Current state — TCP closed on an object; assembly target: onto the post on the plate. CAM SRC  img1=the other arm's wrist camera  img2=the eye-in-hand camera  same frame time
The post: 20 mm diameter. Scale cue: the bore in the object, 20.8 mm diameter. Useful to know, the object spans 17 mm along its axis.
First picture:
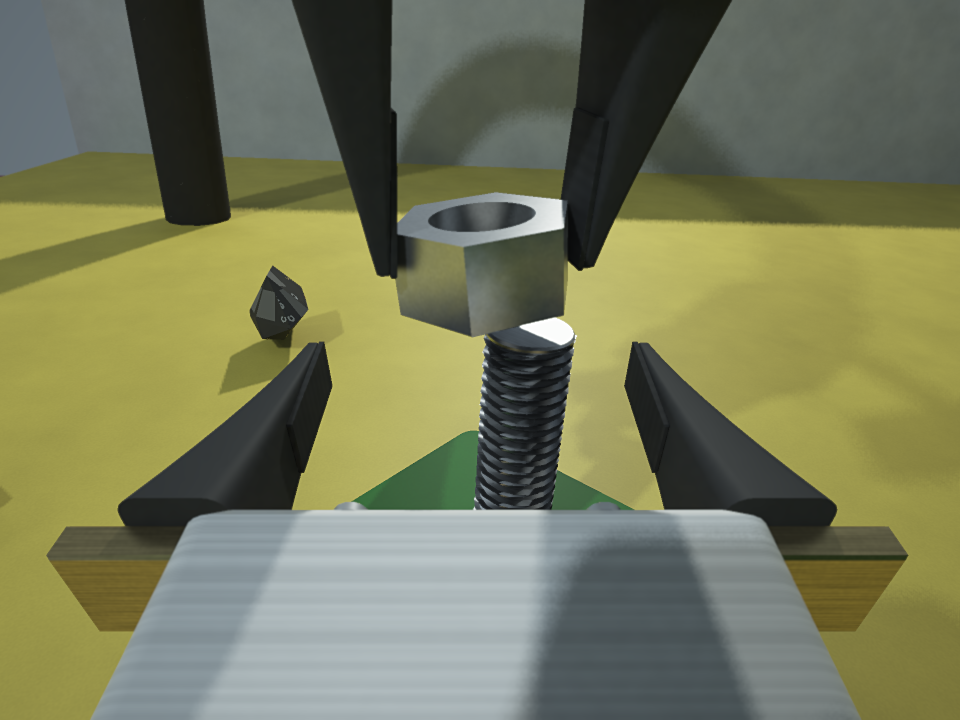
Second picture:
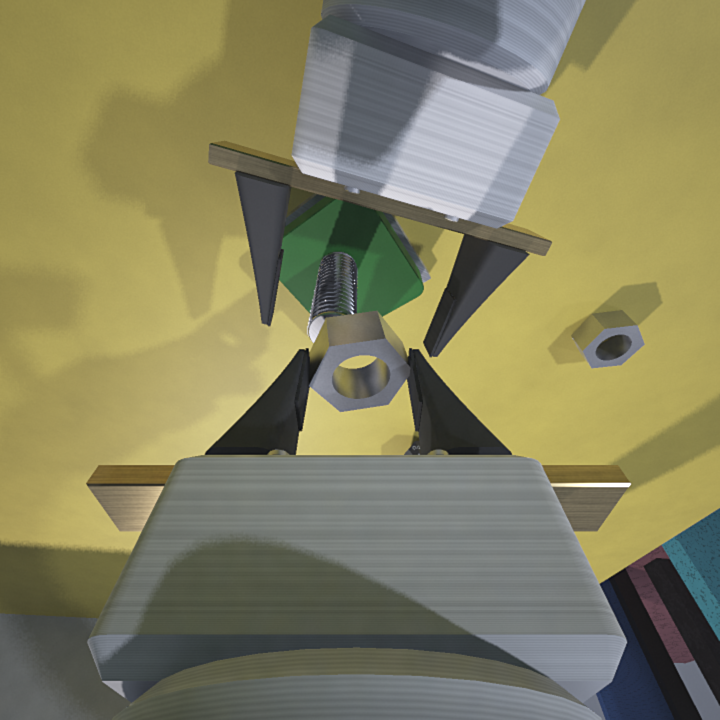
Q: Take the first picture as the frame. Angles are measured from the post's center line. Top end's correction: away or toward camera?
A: away

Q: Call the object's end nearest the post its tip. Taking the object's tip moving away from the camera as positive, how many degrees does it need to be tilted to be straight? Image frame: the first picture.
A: -2°

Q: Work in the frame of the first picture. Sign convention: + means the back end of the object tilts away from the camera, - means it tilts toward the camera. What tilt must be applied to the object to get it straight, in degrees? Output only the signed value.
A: +2

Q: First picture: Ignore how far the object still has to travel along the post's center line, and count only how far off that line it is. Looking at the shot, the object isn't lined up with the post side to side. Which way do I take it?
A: Right

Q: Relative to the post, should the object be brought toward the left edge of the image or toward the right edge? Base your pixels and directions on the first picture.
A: It should be brought toward the right edge.

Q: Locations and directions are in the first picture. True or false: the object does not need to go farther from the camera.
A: False

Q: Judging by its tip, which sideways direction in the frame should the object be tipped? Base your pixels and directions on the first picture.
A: Left
